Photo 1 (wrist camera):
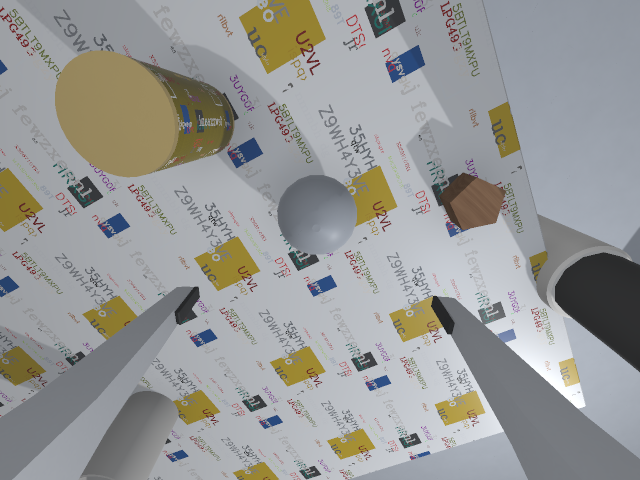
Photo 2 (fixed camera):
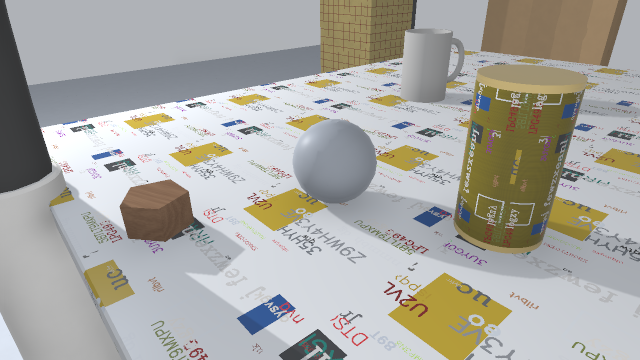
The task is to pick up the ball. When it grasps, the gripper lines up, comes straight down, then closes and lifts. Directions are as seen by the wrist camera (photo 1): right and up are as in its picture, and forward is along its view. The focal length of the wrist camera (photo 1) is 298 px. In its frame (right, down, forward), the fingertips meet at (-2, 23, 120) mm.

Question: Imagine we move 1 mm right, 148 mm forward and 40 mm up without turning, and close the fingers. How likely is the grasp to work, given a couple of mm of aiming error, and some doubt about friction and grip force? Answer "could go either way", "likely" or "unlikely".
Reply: likely

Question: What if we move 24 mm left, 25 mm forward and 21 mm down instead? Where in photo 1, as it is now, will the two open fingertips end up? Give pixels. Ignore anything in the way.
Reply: (171, 326) and (363, 333)

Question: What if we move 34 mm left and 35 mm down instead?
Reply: (116, 378) and (348, 387)
